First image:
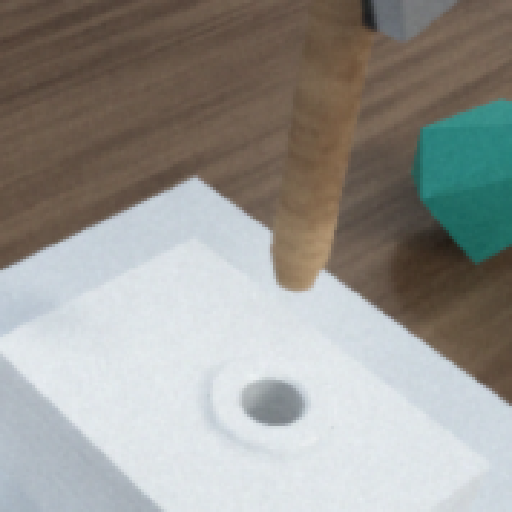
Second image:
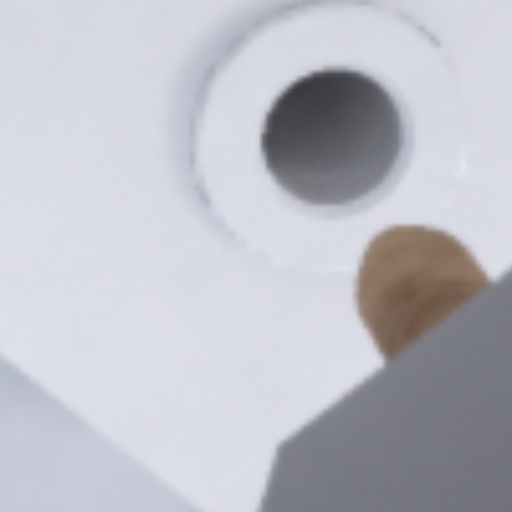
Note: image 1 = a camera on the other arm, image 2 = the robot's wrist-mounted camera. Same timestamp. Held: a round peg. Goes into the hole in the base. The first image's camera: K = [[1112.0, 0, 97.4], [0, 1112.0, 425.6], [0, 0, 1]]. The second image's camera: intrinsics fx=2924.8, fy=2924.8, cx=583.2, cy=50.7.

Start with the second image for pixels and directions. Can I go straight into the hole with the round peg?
Yes. It's lined up and straight, so slide it straight in.

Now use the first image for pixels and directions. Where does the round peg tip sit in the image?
[294, 279]

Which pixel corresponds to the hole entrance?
[272, 398]

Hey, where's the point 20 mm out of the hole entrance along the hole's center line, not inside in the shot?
[294, 297]

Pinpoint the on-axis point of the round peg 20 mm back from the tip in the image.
[318, 147]

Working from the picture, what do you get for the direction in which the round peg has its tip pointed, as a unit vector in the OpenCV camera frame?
[-0.01, 0.68, 0.73]

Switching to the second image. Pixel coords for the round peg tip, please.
[402, 265]

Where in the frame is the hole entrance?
[334, 140]

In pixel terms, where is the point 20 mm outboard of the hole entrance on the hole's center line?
[399, 236]

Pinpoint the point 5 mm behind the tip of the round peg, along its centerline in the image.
[419, 291]

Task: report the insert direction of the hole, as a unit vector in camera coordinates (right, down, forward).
[-0.28, -0.26, 0.92]

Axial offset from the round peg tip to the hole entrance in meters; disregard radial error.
0.0236 m

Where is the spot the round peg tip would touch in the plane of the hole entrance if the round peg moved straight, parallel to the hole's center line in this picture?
[326, 149]

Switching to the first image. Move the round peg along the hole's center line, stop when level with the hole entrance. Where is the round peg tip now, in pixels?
[268, 400]
